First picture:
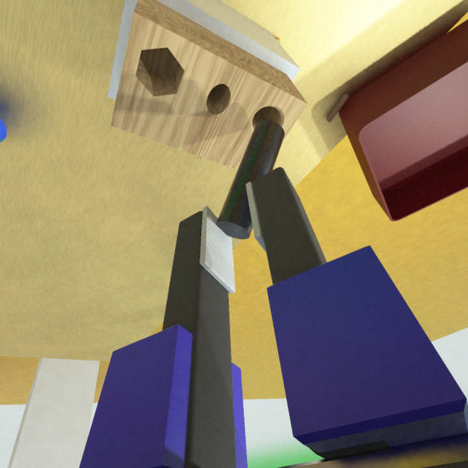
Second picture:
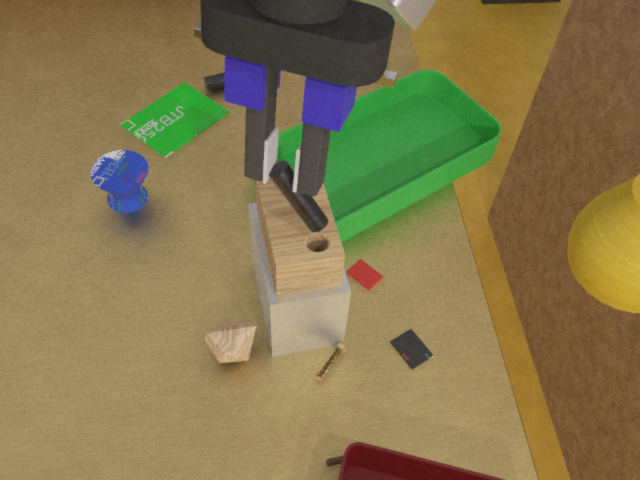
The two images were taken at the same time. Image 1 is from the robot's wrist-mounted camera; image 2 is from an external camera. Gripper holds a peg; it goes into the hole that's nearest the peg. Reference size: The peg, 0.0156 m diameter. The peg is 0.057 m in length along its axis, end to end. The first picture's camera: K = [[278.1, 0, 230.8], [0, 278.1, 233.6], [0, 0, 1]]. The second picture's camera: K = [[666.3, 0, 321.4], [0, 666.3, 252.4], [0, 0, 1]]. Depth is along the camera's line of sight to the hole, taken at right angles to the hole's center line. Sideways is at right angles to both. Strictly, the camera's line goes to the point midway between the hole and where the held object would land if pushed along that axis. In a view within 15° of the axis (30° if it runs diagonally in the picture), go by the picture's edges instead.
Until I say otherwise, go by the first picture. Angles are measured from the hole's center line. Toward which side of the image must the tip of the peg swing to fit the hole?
Left
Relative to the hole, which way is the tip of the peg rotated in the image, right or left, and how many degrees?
Right, 32 degrees
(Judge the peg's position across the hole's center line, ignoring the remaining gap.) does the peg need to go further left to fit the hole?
no
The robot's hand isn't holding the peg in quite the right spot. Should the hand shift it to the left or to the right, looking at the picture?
It should shift it to the right.
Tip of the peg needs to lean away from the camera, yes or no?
Yes
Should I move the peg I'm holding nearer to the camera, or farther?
I should move it farther.
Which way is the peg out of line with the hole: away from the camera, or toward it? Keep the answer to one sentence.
It is out of line toward the camera.
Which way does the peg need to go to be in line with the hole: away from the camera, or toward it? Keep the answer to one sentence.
It needs to go away from the camera.
